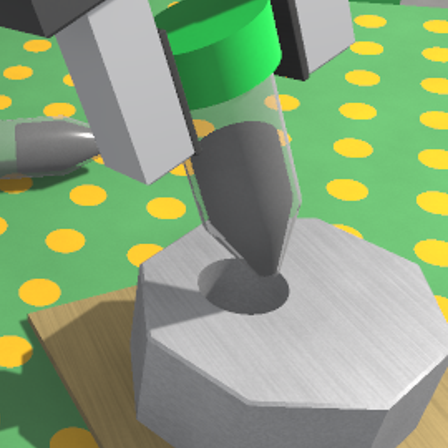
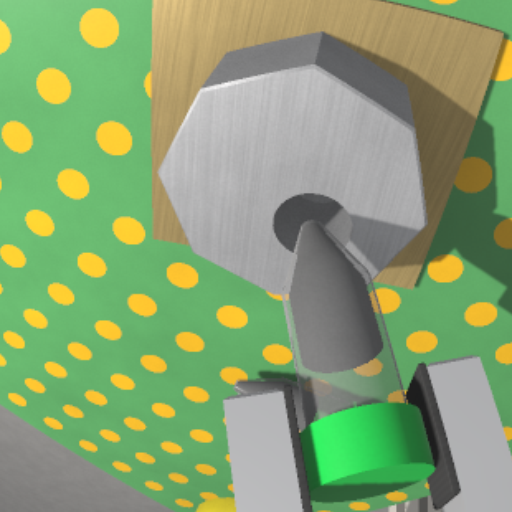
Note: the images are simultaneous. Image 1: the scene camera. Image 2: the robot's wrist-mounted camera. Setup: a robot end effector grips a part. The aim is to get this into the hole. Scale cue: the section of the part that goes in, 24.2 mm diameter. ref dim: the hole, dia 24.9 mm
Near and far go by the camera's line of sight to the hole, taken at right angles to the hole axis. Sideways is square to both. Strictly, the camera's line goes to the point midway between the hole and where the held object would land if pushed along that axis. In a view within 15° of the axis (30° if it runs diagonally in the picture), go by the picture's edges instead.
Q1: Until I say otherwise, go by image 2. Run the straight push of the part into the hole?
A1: Not yet. Swing the part's back end 18° to the left and 12° nearer to the camera, pivoting on its tip. Shift the part 7.7 mm further from the camera. Then slide it straight in.
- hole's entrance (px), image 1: [242, 285]
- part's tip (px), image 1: [267, 272]
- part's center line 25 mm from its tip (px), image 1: [247, 199]
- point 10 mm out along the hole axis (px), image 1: [249, 258]
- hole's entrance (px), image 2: [312, 227]
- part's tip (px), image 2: [311, 226]
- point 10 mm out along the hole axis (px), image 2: [309, 246]
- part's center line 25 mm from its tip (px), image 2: [329, 298]
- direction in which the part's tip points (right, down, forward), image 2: [-0.12, -0.84, 0.53]
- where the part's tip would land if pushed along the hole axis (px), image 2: [314, 206]
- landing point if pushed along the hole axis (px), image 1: [260, 301]
